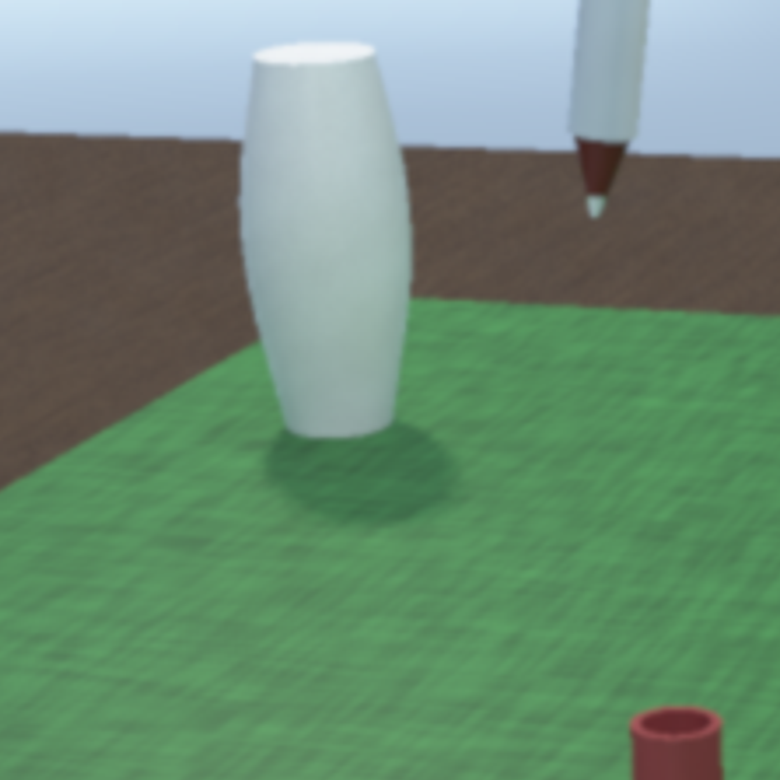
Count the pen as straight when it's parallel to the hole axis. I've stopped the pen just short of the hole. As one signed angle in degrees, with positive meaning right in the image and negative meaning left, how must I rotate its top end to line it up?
-7°
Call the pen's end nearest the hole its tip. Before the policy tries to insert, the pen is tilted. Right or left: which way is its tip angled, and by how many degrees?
Left, 7 degrees
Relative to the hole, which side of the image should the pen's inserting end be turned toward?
Right
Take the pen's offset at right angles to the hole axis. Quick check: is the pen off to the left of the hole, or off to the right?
It's off to the left.
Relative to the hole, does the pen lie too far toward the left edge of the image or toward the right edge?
It lies too far toward the left edge.
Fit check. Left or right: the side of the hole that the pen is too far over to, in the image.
Left
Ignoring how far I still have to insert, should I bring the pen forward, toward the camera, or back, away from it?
I should bring it forward.
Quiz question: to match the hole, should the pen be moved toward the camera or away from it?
Toward it
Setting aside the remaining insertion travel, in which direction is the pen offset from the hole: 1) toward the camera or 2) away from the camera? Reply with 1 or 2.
2
